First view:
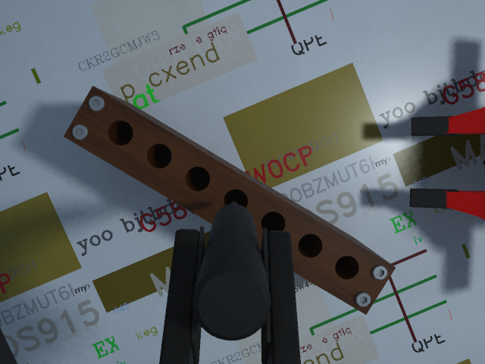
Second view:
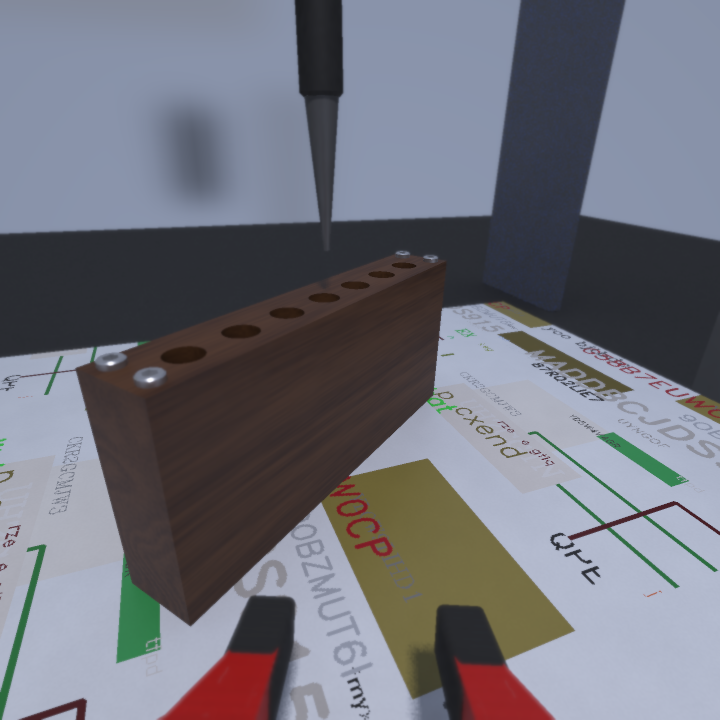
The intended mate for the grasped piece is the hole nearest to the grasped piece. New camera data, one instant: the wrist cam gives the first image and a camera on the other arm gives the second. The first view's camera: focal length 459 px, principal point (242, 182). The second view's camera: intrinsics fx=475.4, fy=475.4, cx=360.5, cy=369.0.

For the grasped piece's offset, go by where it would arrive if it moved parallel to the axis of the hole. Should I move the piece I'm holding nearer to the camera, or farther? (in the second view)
I should move it nearer.

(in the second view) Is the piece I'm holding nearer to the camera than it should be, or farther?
It's farther than it should be.

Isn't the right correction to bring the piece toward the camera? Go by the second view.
Yes

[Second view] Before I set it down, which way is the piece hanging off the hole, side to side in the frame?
Right
